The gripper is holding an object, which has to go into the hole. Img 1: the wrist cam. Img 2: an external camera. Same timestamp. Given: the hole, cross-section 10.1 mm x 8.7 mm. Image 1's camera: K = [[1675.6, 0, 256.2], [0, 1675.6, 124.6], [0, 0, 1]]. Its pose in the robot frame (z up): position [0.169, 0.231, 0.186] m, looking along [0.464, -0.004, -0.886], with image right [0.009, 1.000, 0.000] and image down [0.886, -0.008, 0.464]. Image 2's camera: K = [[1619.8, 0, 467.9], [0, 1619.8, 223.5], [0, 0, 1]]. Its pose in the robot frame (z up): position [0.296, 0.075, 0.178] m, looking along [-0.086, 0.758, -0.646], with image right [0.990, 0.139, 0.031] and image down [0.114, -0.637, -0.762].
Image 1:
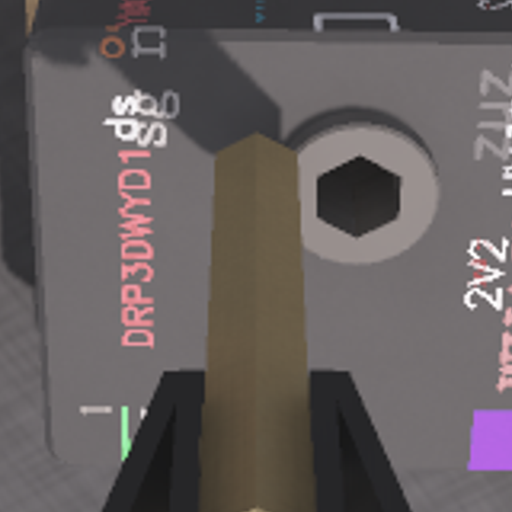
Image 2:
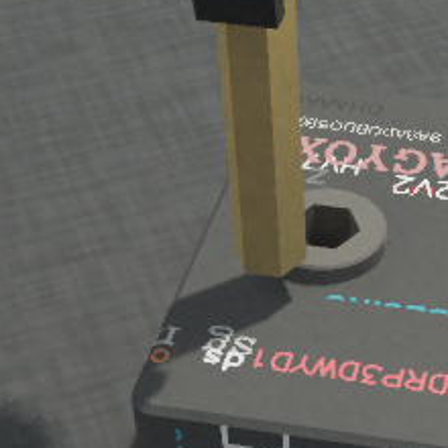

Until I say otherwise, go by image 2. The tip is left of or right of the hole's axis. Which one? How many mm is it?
7.3 mm left

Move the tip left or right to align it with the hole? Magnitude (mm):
7.3 mm right

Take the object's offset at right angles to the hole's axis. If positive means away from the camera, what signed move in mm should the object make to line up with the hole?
+9.1 mm

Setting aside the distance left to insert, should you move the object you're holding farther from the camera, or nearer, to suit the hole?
Farther
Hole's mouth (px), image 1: (358, 197)
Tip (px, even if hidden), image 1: (256, 171)
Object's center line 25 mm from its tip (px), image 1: (256, 308)
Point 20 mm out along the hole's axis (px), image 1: (369, 303)
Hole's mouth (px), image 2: (324, 226)
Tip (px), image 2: (271, 257)
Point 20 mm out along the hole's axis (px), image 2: (320, 108)
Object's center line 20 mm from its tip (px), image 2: (263, 135)
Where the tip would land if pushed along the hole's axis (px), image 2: (272, 273)
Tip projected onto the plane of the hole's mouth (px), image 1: (256, 157)

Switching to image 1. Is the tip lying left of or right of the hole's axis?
Left

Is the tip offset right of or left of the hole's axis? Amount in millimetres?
10.4 mm left
